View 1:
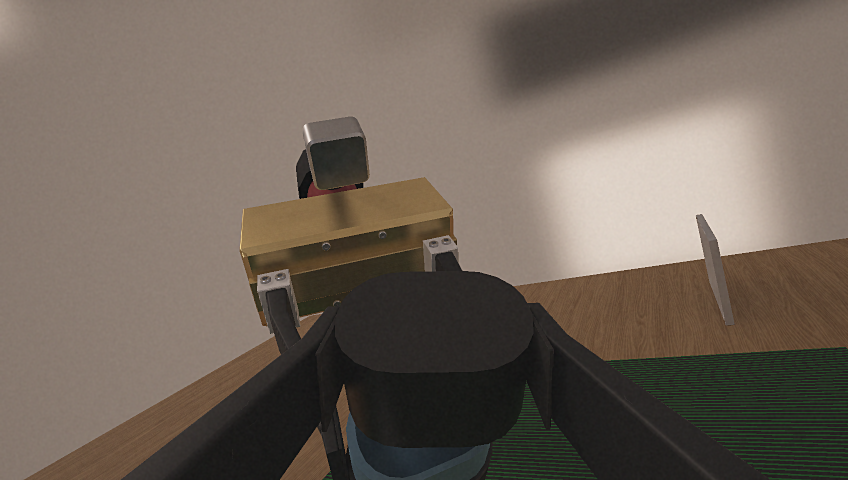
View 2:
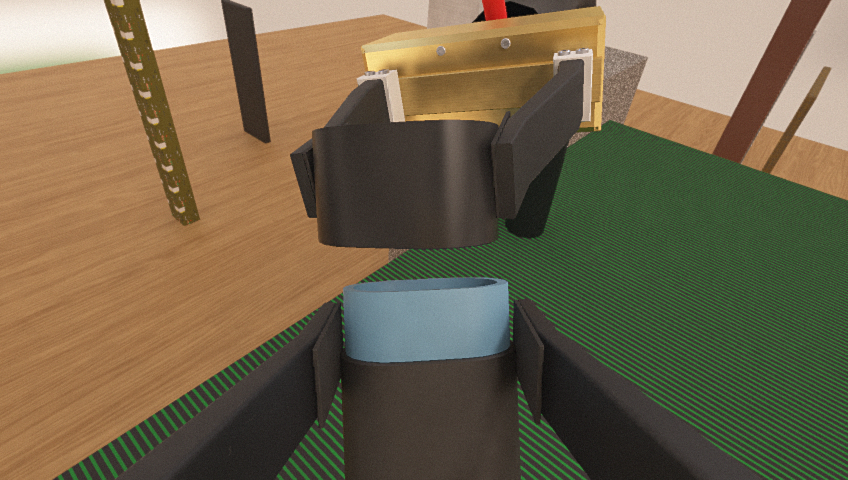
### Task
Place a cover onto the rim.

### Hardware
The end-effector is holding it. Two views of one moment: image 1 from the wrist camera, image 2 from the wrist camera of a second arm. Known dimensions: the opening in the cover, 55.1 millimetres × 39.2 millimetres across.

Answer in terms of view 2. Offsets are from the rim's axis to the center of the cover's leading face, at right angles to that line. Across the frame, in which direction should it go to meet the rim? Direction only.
right
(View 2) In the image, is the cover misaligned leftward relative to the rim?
Yes
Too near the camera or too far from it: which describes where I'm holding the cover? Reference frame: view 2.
Too near the camera.
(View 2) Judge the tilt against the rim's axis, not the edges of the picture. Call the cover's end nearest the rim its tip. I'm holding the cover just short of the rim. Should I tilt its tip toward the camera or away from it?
Toward the camera.
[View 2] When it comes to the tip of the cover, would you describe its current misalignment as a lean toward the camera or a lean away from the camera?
Away
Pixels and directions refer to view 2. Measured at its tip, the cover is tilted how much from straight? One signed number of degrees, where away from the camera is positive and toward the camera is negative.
+8°
